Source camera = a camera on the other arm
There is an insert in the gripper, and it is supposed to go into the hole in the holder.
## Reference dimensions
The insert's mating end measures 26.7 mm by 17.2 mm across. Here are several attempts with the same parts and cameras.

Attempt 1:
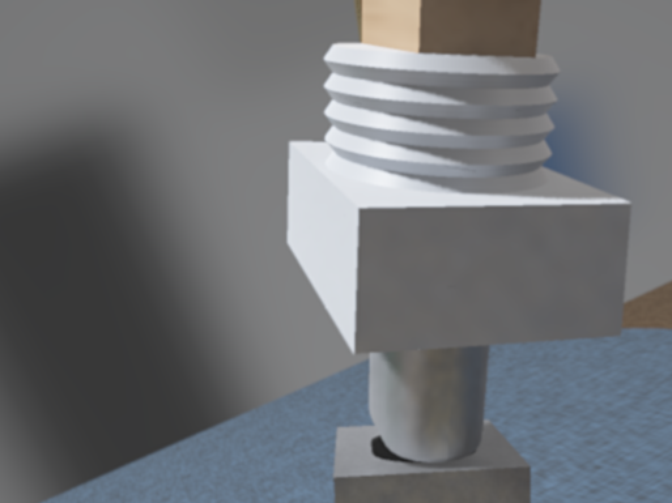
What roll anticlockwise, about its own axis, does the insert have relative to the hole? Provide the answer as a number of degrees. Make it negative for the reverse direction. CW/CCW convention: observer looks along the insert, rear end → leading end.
11

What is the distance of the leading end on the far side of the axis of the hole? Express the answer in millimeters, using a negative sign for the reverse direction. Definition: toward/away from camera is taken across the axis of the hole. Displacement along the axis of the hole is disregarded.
-6

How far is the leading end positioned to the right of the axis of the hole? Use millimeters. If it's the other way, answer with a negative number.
0

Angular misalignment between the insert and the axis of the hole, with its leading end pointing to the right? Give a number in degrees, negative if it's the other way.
-4

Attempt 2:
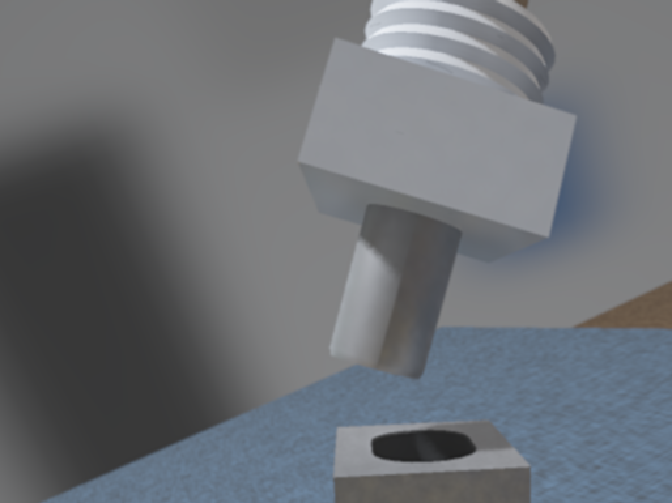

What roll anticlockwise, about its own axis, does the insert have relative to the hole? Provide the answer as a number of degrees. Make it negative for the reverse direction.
-1

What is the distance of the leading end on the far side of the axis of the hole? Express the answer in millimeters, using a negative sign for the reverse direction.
2

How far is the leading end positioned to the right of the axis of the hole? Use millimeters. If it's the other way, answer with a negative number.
-8

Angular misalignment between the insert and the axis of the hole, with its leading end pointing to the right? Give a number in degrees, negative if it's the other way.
-18

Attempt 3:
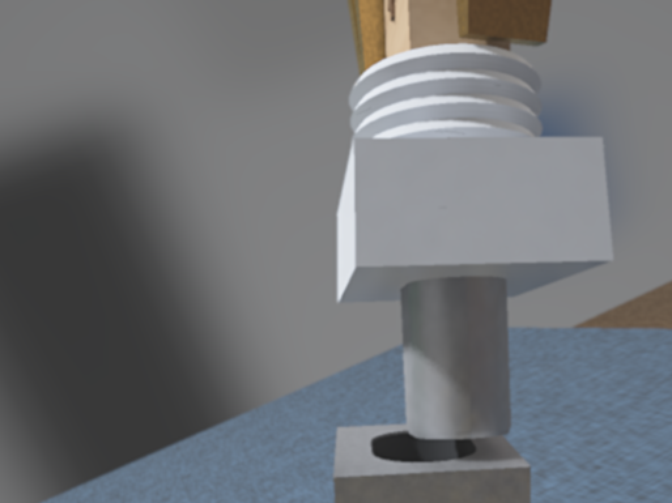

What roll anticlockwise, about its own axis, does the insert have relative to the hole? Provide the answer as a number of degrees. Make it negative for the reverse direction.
4

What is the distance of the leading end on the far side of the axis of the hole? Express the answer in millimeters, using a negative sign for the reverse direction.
-3

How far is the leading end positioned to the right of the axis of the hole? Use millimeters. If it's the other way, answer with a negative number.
7

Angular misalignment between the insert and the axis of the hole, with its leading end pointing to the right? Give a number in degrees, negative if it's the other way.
1

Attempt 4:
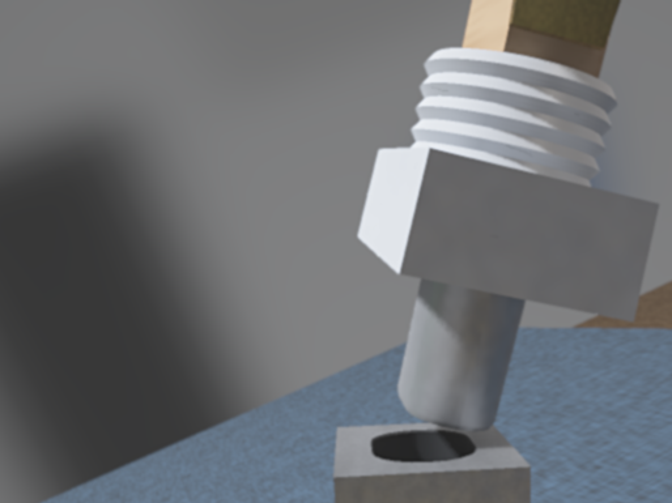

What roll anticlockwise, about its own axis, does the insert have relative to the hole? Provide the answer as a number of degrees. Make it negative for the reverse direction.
6

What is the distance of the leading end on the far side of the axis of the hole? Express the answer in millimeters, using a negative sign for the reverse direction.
7

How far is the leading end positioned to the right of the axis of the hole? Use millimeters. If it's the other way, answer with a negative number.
4

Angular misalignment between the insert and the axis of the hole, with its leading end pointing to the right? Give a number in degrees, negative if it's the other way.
-14
